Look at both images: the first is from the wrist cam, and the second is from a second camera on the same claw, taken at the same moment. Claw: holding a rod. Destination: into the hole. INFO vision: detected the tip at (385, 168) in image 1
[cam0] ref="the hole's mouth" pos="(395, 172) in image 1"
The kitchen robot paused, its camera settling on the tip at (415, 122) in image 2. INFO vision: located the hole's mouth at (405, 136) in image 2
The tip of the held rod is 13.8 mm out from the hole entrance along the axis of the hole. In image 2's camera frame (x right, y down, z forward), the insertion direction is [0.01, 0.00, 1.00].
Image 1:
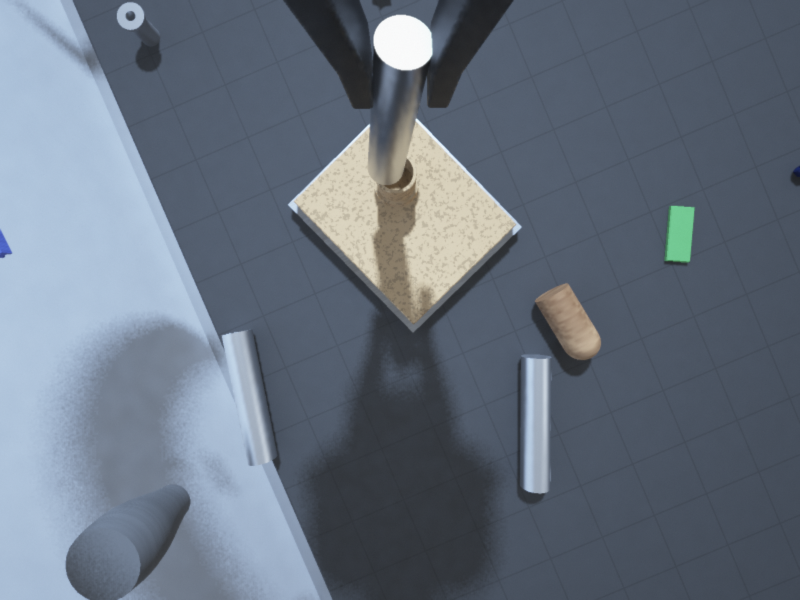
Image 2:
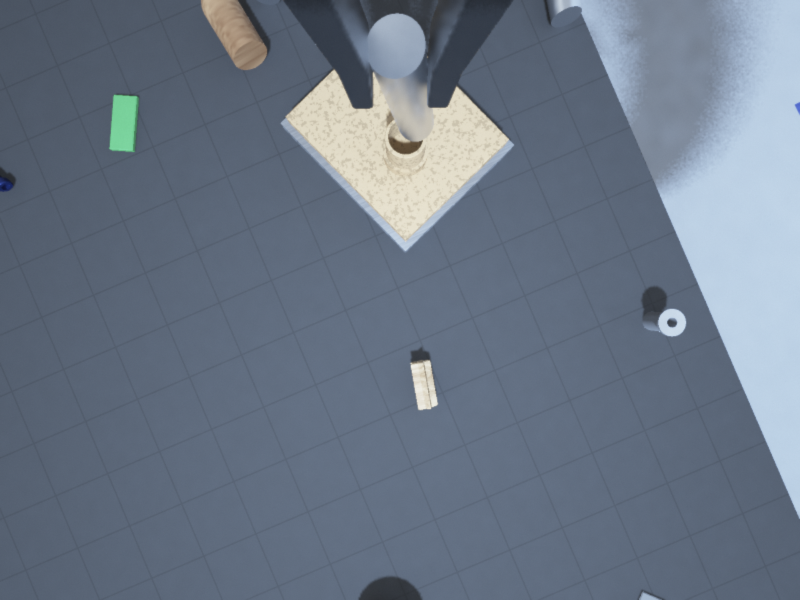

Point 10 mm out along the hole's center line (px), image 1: (395, 166)
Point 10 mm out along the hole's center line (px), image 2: (405, 129)
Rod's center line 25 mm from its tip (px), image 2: (411, 107)
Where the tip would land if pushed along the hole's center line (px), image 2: (415, 133)
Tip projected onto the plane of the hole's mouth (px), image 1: (386, 175)
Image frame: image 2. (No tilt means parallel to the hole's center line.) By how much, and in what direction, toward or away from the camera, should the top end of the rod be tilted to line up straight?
9° away from the camera
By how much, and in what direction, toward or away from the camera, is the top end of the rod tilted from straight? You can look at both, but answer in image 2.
9° toward the camera
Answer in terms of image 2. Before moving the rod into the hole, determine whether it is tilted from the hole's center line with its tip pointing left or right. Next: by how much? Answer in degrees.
6° right
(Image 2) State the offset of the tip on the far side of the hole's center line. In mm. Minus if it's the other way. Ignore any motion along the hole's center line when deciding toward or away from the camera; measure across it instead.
2.2
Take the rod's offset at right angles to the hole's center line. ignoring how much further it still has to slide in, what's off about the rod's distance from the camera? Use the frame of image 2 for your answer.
it's too far
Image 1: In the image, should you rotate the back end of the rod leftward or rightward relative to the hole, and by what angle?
Leftward, 7°
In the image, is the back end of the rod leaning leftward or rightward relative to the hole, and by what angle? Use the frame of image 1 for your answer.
Rightward, 7°
